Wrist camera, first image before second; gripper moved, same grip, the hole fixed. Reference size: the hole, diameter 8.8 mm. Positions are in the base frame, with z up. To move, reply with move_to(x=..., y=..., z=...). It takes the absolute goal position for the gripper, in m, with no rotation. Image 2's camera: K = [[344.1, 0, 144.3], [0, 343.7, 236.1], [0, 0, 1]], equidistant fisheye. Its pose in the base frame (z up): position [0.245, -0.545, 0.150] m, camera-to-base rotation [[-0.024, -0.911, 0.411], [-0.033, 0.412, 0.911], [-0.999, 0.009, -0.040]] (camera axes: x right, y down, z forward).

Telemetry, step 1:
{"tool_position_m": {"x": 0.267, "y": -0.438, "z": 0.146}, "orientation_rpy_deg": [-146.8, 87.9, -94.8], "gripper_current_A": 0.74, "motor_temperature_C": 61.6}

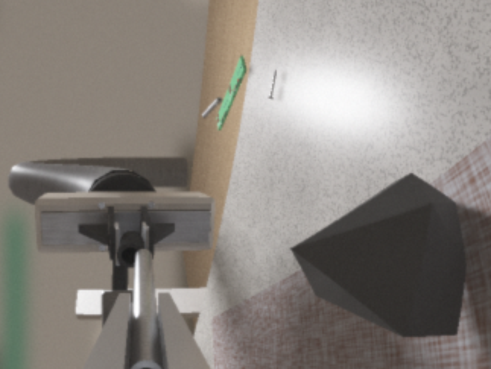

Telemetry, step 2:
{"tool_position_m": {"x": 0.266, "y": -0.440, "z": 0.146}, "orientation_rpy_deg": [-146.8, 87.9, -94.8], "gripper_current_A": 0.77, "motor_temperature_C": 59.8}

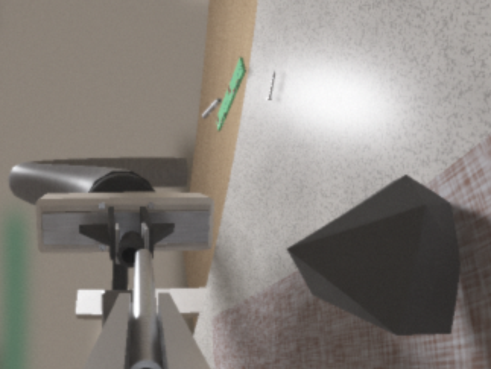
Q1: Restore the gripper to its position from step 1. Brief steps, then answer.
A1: Now at {"x": 0.266, "y": -0.440, "z": 0.146}
Move by {"x": 0.001, "y": 0.002, "z": 0.000}
x: 0.266 + 0.001 = 0.267
y: -0.440 + 0.002 = -0.438
z: 0.146 + 0.000 = 0.146
Answer: move_to(x=0.267, y=-0.438, z=0.146)
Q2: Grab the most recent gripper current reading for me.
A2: 0.77 A
